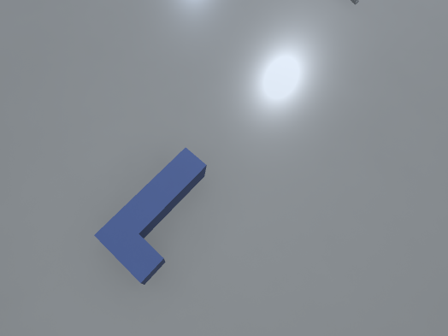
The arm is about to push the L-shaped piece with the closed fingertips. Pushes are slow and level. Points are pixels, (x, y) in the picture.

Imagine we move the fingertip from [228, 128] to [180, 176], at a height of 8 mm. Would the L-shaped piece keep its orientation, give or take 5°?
Yes
